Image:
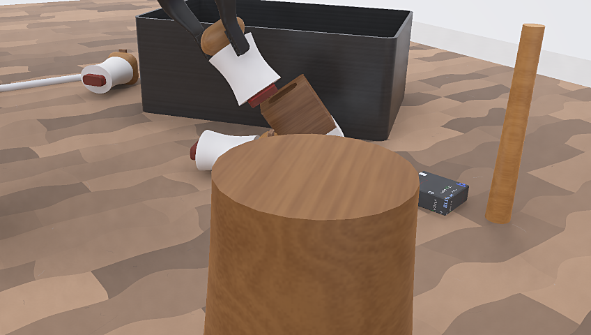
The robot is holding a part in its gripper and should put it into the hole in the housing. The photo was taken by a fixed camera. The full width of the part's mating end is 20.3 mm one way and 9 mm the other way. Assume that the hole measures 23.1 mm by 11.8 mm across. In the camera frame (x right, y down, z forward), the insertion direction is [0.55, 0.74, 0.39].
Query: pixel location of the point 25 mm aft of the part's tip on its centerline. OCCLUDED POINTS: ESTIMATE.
(243, 67)
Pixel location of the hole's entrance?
(282, 93)
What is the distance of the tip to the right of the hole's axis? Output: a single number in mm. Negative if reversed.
-11
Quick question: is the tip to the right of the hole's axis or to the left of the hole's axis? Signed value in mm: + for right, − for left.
-11
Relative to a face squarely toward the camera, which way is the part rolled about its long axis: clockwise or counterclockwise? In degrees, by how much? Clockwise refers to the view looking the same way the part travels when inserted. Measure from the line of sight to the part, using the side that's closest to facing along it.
5° counterclockwise
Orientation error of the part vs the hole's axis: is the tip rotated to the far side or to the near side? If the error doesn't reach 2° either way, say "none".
near side
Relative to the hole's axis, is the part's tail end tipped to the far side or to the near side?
far side
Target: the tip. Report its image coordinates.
(265, 99)
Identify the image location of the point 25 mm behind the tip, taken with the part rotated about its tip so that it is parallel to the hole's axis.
(243, 68)
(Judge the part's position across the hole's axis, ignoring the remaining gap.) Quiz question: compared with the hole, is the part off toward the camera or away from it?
Toward it
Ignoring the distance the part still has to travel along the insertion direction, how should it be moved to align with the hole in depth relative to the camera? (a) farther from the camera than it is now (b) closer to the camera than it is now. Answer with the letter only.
a
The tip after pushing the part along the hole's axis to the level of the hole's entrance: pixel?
(272, 108)
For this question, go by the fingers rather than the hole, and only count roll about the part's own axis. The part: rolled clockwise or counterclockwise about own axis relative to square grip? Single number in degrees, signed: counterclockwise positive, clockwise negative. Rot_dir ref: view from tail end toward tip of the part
-28
